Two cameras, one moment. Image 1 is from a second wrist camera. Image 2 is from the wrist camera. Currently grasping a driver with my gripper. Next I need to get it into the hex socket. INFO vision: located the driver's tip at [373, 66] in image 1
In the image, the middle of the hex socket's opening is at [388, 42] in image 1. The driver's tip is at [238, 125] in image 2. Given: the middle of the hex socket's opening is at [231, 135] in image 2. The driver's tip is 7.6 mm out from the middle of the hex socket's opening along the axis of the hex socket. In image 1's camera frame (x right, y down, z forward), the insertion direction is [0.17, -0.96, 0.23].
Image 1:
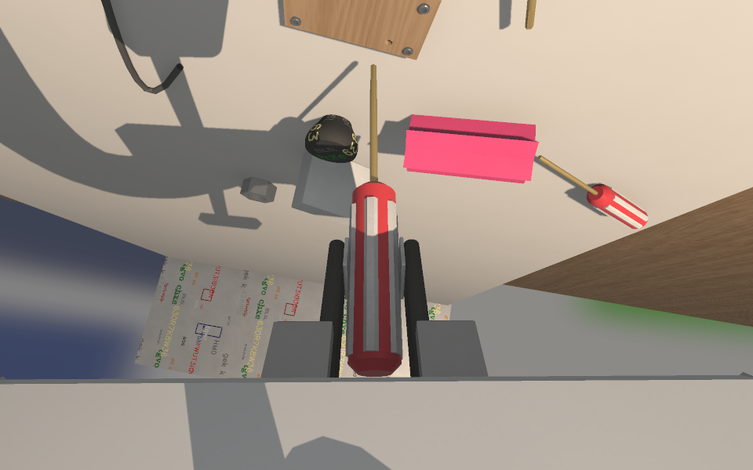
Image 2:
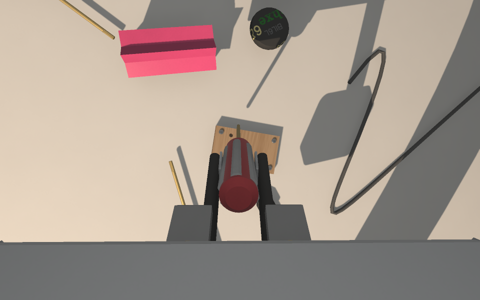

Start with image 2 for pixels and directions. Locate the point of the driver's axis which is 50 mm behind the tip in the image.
[238, 139]

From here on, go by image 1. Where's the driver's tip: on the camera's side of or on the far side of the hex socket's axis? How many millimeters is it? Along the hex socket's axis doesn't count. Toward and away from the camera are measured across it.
far side, 9.4 mm

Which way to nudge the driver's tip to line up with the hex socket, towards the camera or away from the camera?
towards

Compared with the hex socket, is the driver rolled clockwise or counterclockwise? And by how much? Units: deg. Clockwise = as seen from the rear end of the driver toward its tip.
Hard to tell from this view: probably between 23 deg clockwise and 27 deg counterclockwise. A closer look or another angle would help.

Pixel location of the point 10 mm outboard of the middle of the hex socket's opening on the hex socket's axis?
[385, 60]

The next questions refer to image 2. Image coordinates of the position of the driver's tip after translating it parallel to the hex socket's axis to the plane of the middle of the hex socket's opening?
[237, 126]

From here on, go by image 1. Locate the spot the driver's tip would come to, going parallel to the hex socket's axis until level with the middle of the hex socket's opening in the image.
[376, 53]

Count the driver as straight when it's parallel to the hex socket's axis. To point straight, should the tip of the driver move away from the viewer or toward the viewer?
toward

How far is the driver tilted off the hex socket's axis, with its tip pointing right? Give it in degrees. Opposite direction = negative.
-8

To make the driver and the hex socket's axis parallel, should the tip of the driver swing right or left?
right

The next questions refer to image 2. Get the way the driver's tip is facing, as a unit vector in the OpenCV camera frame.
[-0.01, -0.30, 0.95]

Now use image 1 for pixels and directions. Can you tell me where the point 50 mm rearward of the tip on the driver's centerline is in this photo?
[373, 145]
